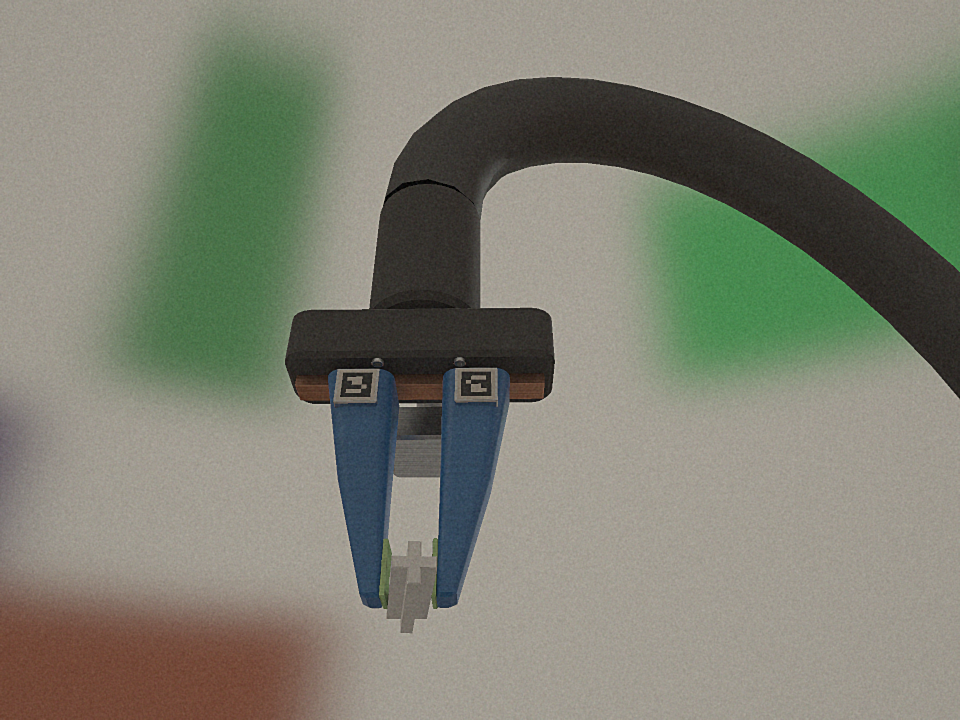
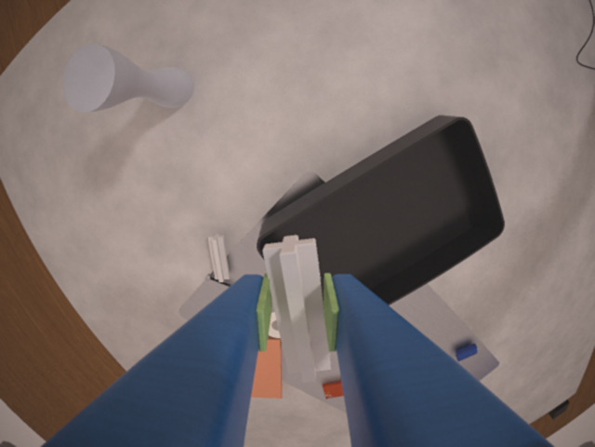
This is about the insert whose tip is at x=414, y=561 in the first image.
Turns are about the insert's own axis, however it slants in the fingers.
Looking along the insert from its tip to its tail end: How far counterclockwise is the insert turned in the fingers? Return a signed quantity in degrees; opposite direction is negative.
+2
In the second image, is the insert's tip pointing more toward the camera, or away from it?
away
